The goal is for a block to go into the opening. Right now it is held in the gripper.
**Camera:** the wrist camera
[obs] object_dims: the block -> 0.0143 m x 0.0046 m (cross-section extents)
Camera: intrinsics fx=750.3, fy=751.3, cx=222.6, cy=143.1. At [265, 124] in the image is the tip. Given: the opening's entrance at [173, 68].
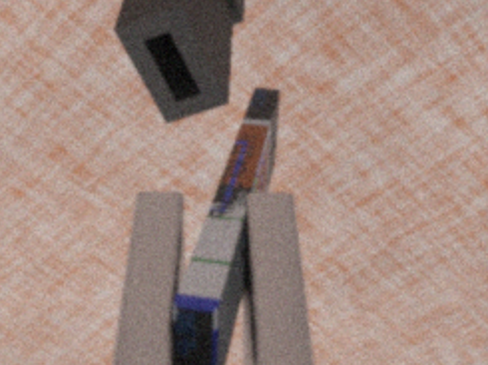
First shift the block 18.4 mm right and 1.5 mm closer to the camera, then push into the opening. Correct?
No. That move goes the wrong way. Tilt the block's tail end 9° right and 12° farther from the camera, pivoting on its tip. Turn it 23° counterclockwise, as seen from its tail end. Move the block 18.4 mm left and 1.5 mm closer to the camera. Then slide it straight in.
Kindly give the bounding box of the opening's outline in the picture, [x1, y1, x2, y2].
[142, 31, 201, 102]
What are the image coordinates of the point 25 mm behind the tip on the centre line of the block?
[246, 188]
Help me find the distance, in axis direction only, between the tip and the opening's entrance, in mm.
14.5
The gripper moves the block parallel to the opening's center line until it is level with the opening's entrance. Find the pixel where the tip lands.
[264, 81]
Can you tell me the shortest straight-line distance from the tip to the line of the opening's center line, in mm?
18.4
